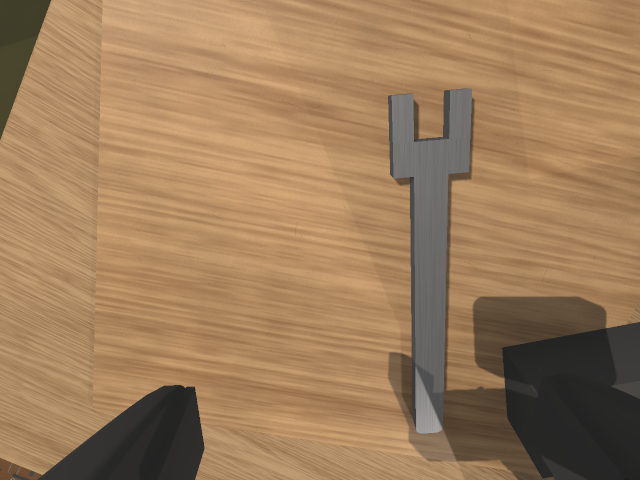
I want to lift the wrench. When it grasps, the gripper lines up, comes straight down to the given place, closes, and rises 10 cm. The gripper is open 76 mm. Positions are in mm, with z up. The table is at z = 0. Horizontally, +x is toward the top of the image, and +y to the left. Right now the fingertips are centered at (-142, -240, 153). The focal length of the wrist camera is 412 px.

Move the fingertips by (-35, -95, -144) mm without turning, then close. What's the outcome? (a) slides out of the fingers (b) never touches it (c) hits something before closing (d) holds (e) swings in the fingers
c

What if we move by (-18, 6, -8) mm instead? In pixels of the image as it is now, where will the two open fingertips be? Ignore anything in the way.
(192, 448) and (484, 439)

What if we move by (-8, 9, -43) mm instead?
(209, 340) and (439, 333)
